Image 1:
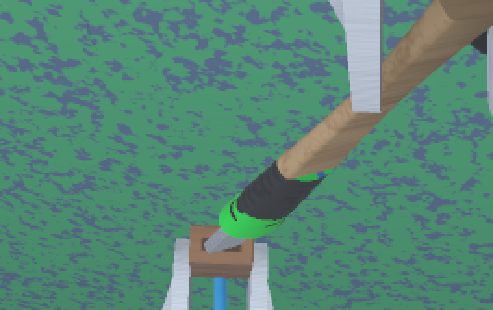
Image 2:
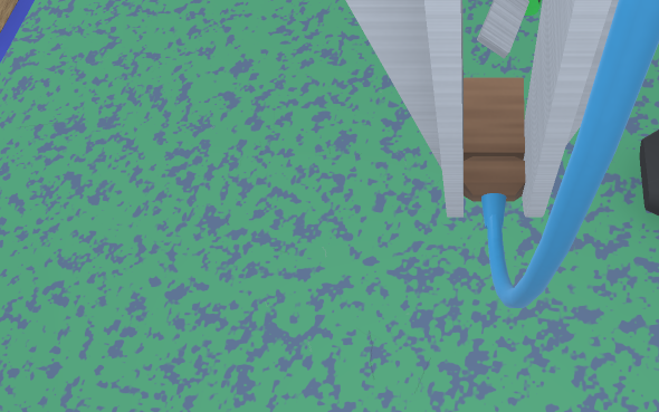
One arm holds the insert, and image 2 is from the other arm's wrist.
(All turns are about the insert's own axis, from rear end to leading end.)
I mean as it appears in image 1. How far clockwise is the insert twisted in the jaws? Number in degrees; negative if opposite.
-27.9
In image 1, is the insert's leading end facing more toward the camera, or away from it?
away
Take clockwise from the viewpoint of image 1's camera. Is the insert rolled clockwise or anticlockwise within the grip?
anticlockwise
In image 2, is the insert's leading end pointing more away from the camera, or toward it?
toward
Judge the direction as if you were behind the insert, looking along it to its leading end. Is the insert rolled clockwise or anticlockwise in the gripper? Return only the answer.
anticlockwise
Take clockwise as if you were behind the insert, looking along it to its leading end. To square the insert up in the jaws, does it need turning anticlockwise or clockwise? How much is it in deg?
clockwise, 27.9°
